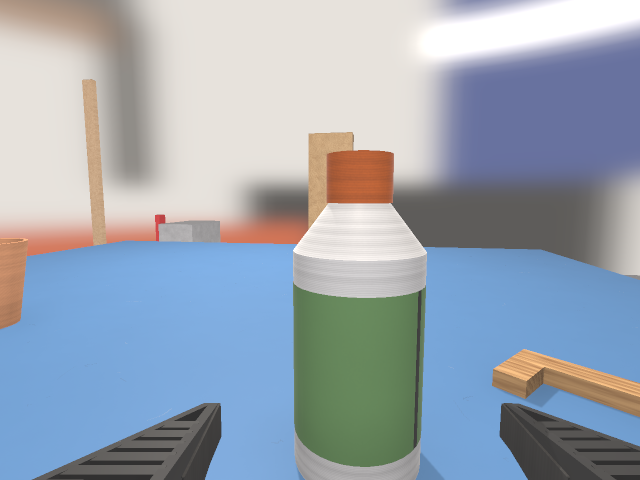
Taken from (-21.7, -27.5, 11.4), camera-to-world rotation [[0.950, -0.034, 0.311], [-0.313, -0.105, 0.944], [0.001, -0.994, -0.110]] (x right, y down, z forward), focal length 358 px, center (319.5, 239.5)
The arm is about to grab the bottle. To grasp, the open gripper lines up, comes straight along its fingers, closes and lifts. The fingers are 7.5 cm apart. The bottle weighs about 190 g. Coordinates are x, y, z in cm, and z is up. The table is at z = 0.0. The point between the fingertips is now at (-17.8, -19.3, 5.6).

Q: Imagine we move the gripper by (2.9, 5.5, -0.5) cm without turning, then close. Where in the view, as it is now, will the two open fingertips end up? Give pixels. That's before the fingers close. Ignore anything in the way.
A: (284, 346) and (454, 346)

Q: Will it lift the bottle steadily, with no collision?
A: Yes.
